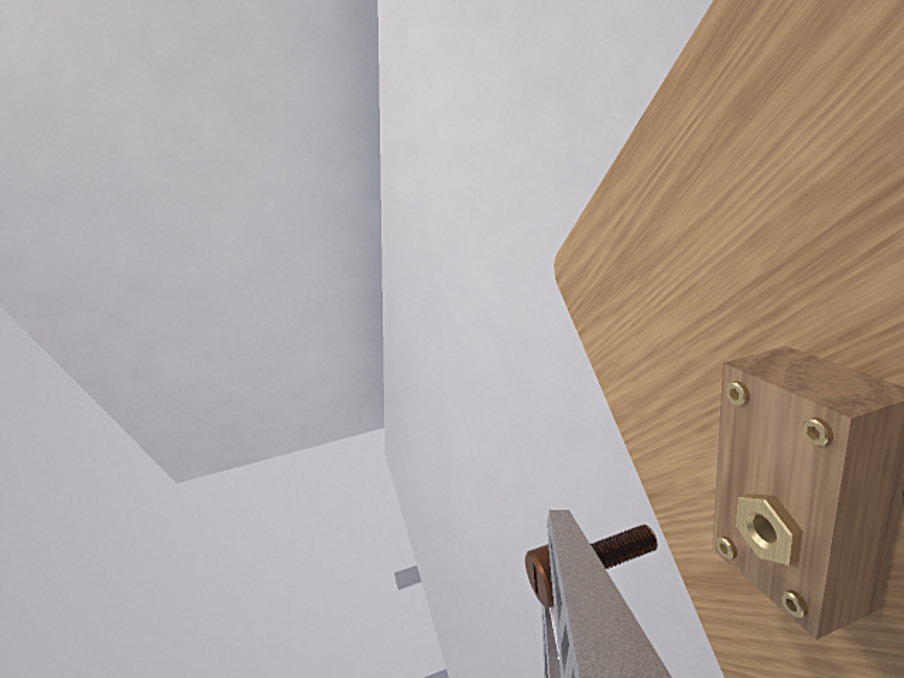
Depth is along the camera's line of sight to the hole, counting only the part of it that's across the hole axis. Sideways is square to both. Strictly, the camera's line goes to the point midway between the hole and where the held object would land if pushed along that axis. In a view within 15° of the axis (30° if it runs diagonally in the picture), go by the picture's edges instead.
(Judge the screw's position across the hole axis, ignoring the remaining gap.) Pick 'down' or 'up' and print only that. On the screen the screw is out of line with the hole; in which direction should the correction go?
down
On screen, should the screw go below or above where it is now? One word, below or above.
below
